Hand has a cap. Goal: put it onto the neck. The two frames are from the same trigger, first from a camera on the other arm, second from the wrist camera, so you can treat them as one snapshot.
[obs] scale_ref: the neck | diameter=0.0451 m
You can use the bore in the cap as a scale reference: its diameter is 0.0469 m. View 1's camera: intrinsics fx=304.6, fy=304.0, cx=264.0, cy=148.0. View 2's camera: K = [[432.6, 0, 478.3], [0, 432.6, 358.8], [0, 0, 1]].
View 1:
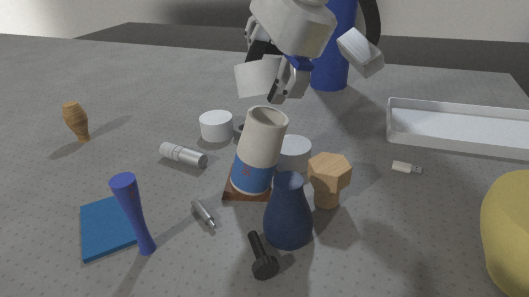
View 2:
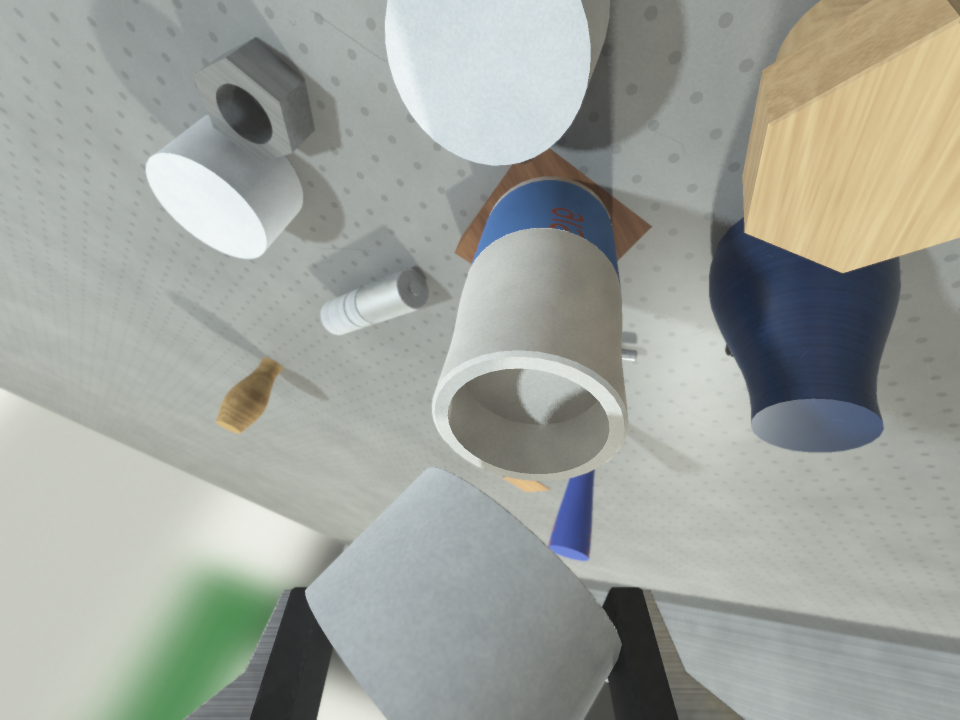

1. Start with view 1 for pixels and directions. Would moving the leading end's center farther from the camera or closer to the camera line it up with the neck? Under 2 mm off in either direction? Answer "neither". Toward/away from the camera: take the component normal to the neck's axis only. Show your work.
View 1: leading end at (264, 94), neck at (268, 115)
View 2: leading end at (511, 557), neck at (525, 427)
Let g be the gap along the axis, d the offset away from view 1's camera, and s the offset to the right in view 1
s ≈ -10.0 mm
In view 1 it looks 18.8 mm out along the axis: 0.88 g + 0.47 d + 0.01 s = 18.8
In view 2 it looks 0.0 mm across the axis (right is positive): -0.83 d + 0.55 s = 0.0
Solving: g = 25.0 mm, d = -6.6 mm
Final answer: farther
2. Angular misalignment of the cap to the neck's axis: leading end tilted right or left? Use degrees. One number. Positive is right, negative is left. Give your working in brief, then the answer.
Leading end at (264, 94)
30 mm back along its center line: (259, 63)
If it were straight, that would be at (272, 65)
The difference has a component of 13.1 px left
At about 1.06 px/mm, that's 13.1 / 1.06 = 12.4 mm
Its rear end leans asin(12.4 / 30) = 24° that way, so its leading end points right
Final answer: +24
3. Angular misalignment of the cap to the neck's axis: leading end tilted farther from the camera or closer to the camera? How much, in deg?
closer, 23°
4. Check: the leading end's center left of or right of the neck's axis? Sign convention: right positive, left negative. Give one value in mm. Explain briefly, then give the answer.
Leading end at (264, 94), neck at (268, 115)
Gap along the axis ≈ 24.8 mm
Pushed straight on, it lands at (258, 115)
Its miss has a component of 9.6 px left
Scale that way ≈ 0.96 px/mm
Offset = 9.6 / 0.96 = 10.0 mm
Final answer: -10.0
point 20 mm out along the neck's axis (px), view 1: (273, 98)
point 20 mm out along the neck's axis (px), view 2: (517, 506)
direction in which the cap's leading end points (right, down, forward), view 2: [0.66, -0.60, 0.45]
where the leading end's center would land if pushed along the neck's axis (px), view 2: (522, 458)
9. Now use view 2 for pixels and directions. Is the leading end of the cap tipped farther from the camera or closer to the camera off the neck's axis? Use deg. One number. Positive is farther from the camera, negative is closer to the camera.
-10
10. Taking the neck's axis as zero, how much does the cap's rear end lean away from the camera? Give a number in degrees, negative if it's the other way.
+10
